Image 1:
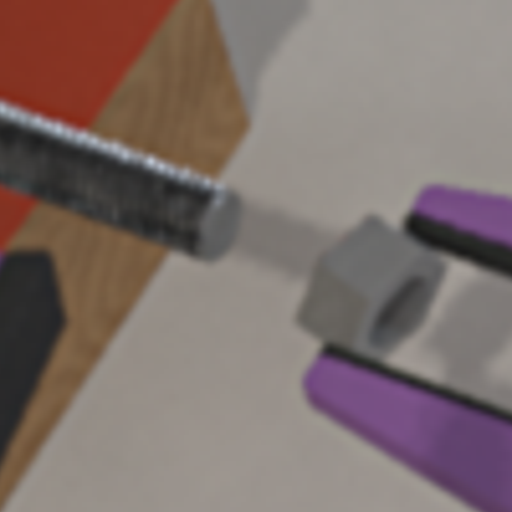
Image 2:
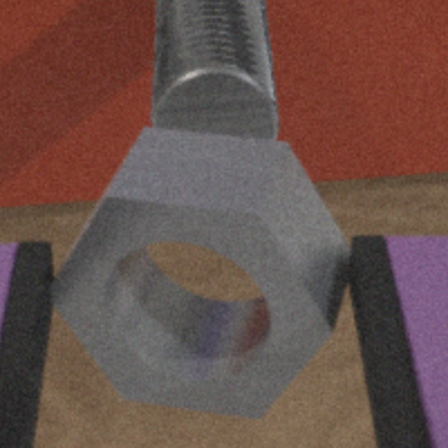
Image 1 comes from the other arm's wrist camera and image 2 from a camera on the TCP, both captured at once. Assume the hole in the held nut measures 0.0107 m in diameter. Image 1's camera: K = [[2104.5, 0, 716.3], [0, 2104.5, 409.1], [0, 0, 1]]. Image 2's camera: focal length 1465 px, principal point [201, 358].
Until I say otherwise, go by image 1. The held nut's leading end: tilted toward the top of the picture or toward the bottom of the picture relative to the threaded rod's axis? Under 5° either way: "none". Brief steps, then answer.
Leading end at [345, 272]
10 mm back along its center line: [408, 319]
If it were straight, that would be at [420, 300]
The difference has a component of 22.1 px toward the bottom of the picture
At about 8.35 px/mm, that's 22.1 / 8.35 = 2.6 mm
Its tail end leans asin(2.6 / 10) = 15° that way, so its leading end points toward the top of the picture
=> Up
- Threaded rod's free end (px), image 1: [223, 227]
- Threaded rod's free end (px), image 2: [215, 128]
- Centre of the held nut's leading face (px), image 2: [218, 236]
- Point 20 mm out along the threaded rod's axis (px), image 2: [219, 260]
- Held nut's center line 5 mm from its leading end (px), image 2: [200, 280]
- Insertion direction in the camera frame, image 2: [-0.01, -0.56, 0.83]
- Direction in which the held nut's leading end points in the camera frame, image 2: [0.24, -0.62, 0.74]
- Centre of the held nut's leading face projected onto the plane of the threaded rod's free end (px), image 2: [215, 128]
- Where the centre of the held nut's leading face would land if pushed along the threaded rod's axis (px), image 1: [223, 227]
